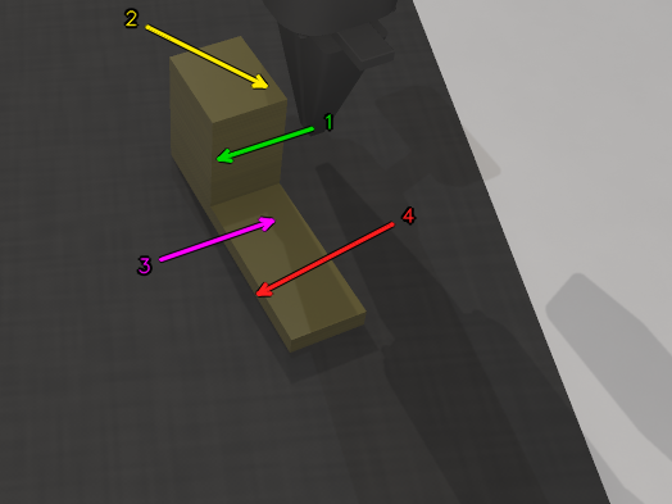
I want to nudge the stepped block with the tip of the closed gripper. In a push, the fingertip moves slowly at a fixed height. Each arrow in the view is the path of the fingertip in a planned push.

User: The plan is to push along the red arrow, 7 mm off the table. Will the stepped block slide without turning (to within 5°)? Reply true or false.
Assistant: false
